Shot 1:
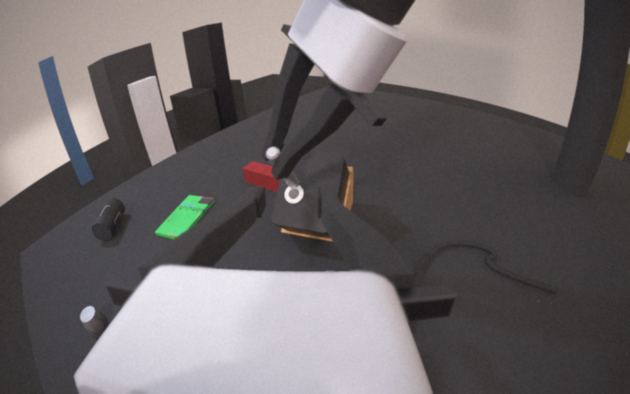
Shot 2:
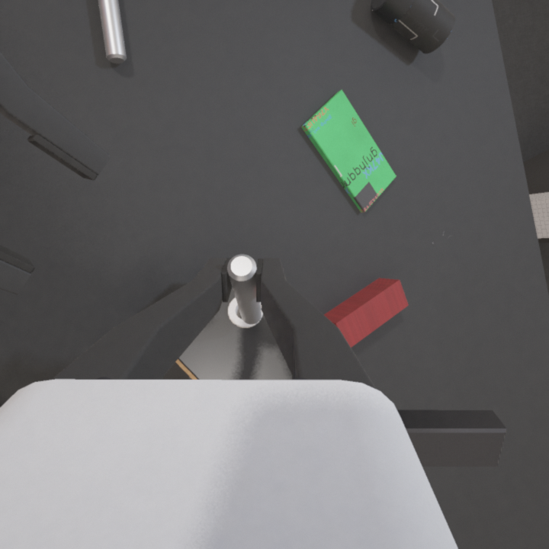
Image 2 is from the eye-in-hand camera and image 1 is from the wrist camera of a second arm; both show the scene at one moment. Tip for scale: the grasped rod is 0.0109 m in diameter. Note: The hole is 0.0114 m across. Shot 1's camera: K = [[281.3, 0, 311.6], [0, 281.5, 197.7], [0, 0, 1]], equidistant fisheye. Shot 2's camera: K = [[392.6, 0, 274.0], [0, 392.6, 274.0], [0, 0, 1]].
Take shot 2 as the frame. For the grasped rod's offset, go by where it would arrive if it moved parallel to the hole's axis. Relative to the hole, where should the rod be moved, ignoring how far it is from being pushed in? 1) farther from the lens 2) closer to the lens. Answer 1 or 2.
1
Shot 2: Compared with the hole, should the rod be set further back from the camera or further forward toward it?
Further back
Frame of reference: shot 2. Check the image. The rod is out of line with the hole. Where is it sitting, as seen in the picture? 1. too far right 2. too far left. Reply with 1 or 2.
1
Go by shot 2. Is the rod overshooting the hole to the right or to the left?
right
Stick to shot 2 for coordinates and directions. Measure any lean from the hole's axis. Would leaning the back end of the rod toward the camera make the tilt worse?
Yes
